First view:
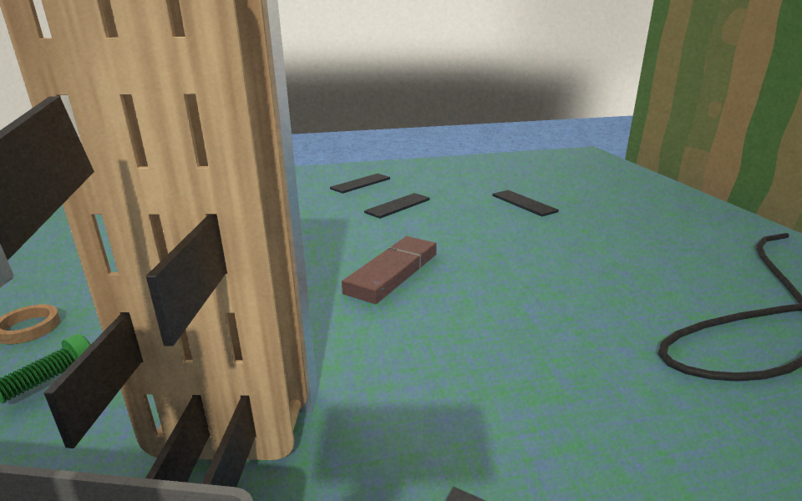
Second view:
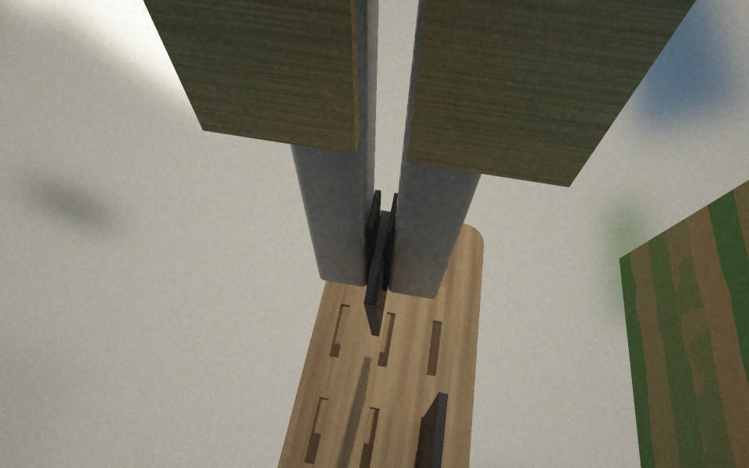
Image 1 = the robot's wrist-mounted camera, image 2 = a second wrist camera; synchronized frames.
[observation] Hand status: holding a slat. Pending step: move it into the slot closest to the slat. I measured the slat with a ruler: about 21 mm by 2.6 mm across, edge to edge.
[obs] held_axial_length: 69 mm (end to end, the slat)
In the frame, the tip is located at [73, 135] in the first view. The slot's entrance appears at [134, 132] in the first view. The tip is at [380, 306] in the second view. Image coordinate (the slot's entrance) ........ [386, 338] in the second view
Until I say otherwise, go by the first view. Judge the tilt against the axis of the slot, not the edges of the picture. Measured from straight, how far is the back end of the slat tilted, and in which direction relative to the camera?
5°, away from the camera

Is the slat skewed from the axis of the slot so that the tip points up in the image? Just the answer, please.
Yes

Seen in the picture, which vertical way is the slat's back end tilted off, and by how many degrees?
Down, 13°

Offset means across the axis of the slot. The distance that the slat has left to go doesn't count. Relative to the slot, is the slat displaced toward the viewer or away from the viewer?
Away from the viewer

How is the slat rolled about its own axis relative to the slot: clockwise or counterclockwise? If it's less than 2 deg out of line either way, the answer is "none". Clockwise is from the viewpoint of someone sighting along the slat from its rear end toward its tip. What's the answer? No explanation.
none

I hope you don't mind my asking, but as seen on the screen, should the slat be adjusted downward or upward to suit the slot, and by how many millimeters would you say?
Downward, 5 mm

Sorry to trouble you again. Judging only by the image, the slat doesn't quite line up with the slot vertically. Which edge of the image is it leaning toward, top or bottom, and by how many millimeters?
Top, 5 mm

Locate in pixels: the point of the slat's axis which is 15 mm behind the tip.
[39, 164]

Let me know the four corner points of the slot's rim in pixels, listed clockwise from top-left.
[119, 94], [131, 94], [148, 168], [137, 168]

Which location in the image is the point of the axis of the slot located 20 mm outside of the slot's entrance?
[96, 148]

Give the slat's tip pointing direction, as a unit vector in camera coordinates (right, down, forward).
[0.02, -0.63, 0.78]

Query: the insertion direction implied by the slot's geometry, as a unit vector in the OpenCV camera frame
[0.02, -0.43, 0.90]

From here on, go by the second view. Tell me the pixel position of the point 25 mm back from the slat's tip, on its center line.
[380, 293]

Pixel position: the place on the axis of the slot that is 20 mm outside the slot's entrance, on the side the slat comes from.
[389, 320]

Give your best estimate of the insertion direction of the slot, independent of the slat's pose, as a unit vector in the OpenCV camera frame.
[-0.02, 0.52, 0.85]

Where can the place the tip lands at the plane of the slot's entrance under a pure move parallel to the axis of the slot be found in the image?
[378, 327]

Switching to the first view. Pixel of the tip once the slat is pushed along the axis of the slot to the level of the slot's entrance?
[118, 119]
